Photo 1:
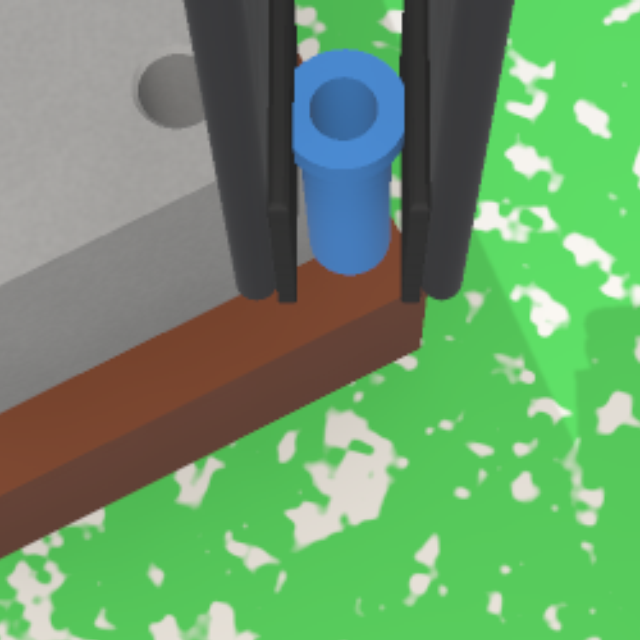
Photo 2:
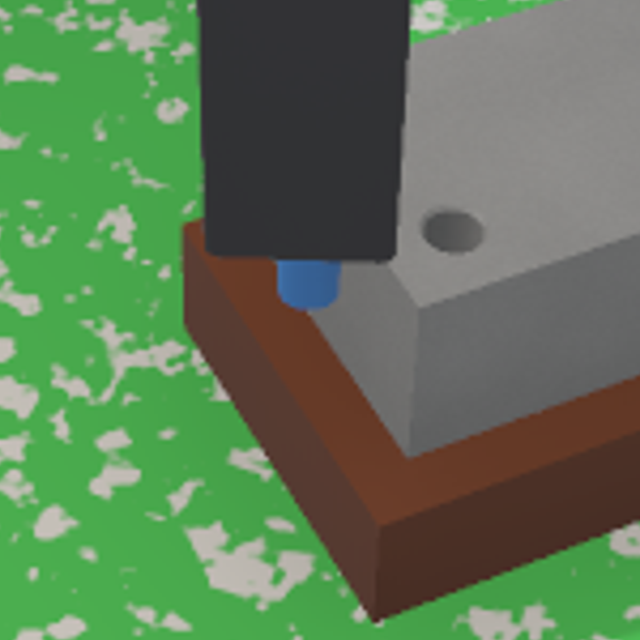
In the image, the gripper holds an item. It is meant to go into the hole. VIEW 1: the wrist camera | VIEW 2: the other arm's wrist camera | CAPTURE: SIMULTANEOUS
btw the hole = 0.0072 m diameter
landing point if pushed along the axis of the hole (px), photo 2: (307, 319)
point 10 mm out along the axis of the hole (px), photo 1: (163, 21)
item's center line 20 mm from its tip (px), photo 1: (343, 113)
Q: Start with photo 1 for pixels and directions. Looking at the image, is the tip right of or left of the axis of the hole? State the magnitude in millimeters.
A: right, 14 mm
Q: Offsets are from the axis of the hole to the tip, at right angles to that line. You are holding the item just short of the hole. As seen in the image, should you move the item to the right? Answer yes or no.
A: No
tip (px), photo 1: (349, 236)
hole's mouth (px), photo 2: (454, 228)
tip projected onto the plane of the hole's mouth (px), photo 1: (349, 260)
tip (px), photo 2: (308, 288)
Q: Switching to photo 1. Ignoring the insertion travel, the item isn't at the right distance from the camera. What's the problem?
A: It's too close to the camera.
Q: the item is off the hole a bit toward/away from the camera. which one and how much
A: toward, 19 mm
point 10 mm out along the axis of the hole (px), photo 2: (460, 162)
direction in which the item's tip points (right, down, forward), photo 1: [0.02, 0.18, 0.98]
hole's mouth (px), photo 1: (176, 86)
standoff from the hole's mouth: 5 mm
